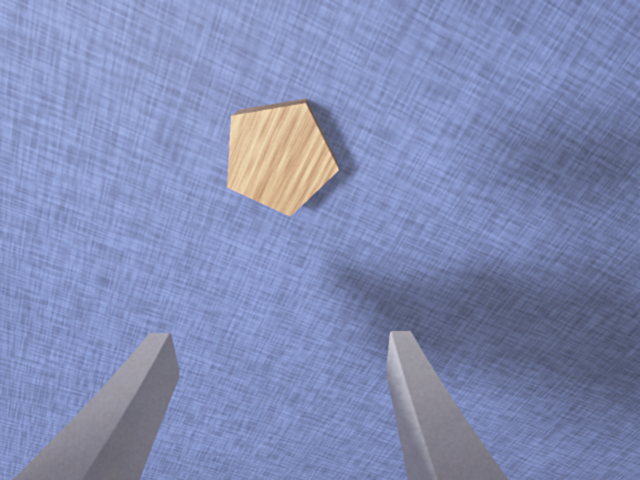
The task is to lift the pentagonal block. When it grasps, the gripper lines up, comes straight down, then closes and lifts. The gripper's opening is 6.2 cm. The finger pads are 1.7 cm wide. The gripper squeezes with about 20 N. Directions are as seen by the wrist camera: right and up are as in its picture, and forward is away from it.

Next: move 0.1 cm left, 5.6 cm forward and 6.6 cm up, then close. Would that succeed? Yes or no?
Yes

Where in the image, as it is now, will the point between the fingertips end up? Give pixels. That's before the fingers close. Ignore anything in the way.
(292, 164)

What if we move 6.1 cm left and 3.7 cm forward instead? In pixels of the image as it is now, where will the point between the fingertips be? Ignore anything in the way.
(134, 324)

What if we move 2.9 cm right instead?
(380, 352)

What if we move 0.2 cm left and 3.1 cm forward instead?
(285, 328)
